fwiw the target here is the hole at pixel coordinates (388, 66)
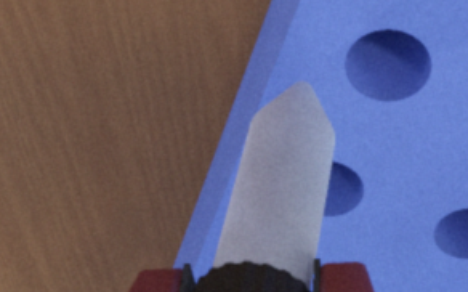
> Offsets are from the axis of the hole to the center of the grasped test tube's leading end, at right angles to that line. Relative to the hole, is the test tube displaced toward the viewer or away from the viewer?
Away from the viewer
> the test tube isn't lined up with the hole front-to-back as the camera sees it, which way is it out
back, away from the camera
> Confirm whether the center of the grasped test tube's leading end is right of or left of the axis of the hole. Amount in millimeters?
Left, 15.5 mm
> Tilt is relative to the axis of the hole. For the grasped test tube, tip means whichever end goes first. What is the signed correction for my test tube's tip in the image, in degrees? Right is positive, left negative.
-3.2°
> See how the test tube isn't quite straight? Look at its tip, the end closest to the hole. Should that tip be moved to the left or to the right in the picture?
Left
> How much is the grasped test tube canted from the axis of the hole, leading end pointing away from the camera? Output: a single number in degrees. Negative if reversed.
0.9
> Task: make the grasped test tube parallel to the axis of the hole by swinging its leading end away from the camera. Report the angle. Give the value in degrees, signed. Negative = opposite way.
-0.9
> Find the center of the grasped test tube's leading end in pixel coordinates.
(302, 89)
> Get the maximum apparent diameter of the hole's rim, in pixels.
87 px
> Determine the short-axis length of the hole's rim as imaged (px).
72 px
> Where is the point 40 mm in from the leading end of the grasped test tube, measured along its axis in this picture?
(269, 241)
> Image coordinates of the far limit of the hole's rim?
(384, 101)
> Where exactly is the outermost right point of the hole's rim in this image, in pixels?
(431, 70)
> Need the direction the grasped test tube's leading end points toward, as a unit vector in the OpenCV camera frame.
[0.09, -0.74, 0.67]
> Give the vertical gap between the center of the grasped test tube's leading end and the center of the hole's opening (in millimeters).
4.0 mm
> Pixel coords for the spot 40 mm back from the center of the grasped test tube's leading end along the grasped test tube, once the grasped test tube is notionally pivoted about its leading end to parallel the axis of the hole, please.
(283, 246)
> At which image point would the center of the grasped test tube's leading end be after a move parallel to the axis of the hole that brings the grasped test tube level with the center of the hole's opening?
(304, 76)
